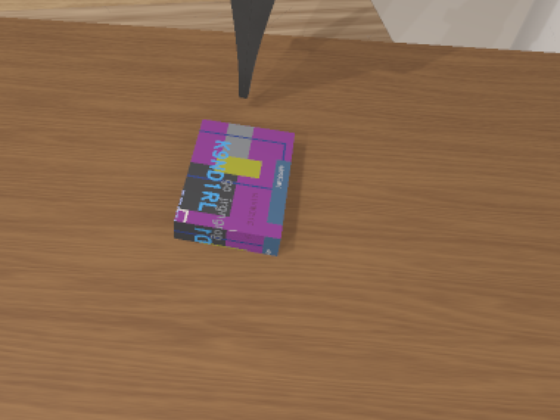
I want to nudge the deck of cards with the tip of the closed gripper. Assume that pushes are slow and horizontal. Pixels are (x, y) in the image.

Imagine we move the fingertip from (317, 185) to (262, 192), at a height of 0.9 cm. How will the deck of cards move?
It slides, and turns clockwise by about 10° (seen from above).

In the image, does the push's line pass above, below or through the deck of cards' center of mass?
Below it

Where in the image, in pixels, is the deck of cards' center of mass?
(237, 183)

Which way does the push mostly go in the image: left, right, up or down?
left
